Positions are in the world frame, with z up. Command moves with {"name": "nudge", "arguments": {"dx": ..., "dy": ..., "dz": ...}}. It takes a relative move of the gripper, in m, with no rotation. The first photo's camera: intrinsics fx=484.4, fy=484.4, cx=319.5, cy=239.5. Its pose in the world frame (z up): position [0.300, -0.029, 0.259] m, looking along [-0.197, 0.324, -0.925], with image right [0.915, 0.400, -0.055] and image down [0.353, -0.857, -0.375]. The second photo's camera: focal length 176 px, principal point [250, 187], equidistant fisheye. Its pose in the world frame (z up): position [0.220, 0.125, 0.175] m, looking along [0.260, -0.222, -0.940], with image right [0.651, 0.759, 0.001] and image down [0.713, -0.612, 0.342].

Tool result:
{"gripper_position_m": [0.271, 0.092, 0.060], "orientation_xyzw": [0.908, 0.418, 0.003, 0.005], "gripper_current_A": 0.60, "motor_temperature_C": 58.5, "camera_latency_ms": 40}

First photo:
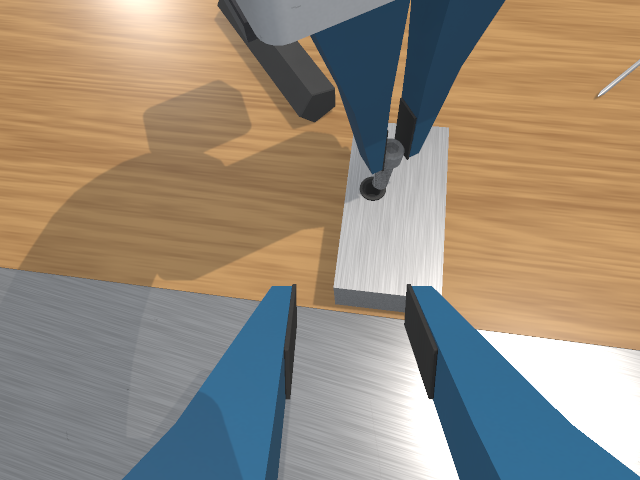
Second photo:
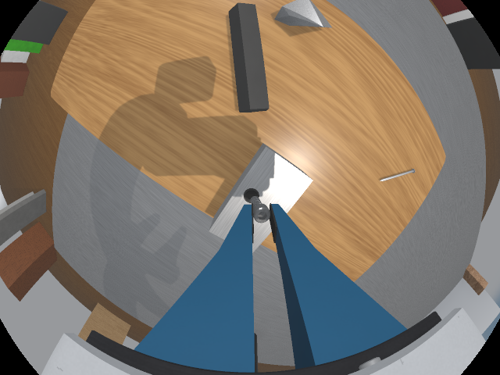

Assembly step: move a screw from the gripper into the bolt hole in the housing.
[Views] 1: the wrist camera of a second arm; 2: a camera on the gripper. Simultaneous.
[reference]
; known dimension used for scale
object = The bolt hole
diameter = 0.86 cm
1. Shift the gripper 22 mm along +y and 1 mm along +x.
{"name": "nudge", "arguments": {"dx": 0.001, "dy": 0.022, "dz": 0.000}}
